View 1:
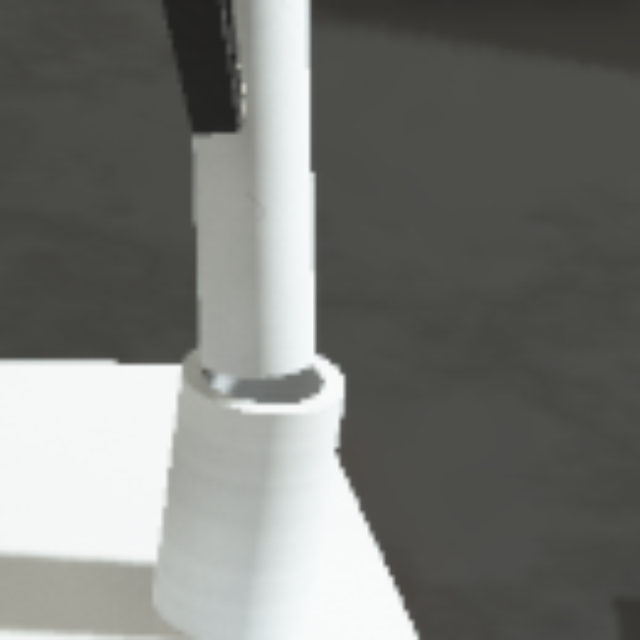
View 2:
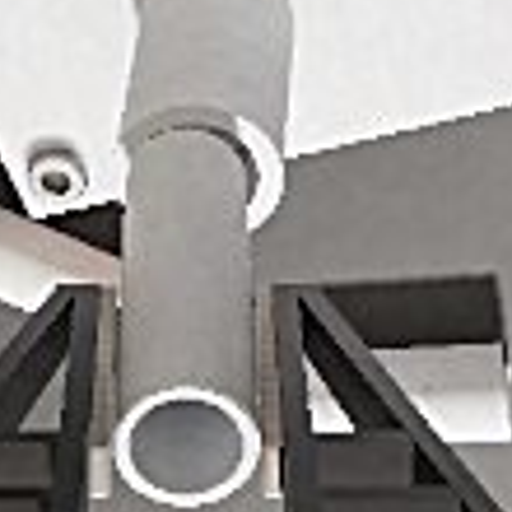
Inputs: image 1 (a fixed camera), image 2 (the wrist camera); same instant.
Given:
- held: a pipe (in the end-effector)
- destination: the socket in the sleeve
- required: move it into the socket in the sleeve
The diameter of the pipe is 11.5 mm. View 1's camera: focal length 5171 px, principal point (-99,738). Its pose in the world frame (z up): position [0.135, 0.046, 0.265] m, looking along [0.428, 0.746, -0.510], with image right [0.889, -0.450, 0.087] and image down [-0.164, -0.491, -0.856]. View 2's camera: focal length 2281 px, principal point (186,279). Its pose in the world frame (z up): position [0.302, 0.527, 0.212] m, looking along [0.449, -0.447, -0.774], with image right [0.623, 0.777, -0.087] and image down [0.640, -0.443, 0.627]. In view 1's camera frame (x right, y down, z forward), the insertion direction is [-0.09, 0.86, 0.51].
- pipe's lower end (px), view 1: (258,358)
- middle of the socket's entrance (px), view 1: (263,376)
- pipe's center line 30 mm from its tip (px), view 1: (249,68)
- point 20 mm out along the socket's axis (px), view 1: (288,194)
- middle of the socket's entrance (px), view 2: (196,175)
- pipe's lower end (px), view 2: (186,183)
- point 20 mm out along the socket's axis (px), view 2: (178,307)
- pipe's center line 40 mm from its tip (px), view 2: (186,411)
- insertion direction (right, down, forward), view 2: [0.09, -0.63, 0.77]
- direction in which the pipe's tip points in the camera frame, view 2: [0.00, -0.50, 0.87]
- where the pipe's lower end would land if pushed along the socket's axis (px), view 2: (188,169)
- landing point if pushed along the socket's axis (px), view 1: (255,378)

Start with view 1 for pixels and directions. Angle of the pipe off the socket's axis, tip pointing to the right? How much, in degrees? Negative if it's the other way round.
9

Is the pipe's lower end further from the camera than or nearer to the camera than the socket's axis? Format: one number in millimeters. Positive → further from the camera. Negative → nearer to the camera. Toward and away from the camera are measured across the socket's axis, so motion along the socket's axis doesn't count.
-1

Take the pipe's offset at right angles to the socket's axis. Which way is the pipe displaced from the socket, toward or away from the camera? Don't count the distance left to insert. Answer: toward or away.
toward

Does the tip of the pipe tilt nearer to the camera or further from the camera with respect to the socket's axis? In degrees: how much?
nearer, 6°

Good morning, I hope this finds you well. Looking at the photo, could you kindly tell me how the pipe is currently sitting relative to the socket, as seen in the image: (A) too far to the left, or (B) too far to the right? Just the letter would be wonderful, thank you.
A

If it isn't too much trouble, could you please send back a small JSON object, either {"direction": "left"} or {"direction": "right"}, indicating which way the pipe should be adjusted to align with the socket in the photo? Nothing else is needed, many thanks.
{"direction": "right"}
